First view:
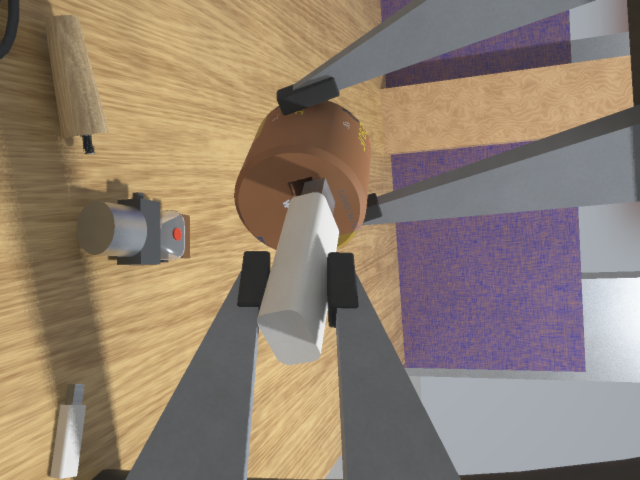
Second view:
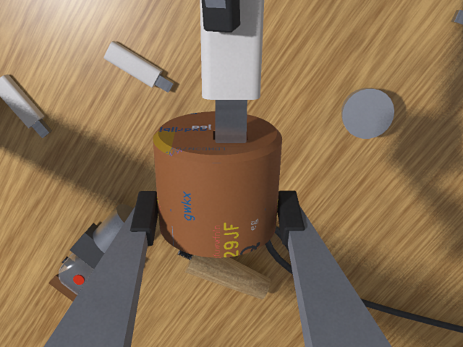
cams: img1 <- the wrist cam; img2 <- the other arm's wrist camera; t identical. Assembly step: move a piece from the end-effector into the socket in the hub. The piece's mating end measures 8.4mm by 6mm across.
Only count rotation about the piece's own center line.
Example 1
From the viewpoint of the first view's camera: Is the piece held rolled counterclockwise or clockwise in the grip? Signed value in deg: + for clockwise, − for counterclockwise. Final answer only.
-21.8
